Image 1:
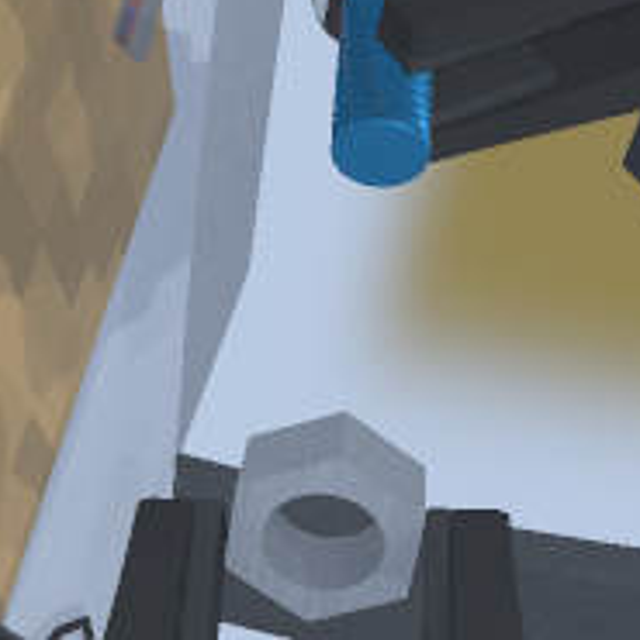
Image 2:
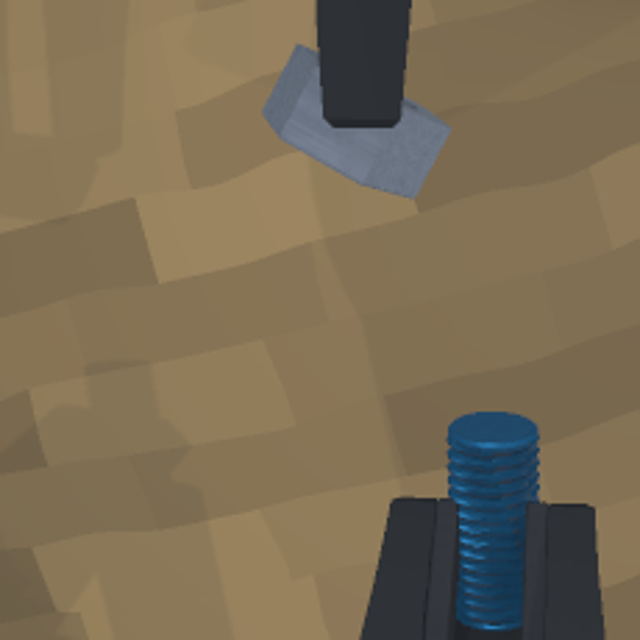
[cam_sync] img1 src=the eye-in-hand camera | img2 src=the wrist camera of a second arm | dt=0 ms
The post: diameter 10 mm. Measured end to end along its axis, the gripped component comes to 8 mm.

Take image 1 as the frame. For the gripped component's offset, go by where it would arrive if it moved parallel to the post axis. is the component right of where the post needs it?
no

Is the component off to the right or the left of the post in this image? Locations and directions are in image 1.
The left

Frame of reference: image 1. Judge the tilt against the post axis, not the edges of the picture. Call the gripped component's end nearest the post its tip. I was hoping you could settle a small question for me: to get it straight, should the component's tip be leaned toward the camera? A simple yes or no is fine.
Yes

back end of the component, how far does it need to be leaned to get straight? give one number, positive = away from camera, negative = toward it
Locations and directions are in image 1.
+27.2°

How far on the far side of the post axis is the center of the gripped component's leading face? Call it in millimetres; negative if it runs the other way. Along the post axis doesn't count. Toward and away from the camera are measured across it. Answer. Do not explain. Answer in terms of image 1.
16.3
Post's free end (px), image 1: (380,156)
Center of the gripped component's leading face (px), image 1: (329,491)
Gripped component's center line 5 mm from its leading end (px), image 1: (325,521)
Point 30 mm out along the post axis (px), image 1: (369,413)
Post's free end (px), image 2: (493,426)
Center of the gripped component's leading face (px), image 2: (335,157)
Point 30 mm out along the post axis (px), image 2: (494,150)
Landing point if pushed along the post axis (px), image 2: (341,414)
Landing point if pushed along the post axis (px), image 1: (344,259)

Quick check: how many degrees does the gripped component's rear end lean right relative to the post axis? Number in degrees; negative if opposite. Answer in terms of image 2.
27.2
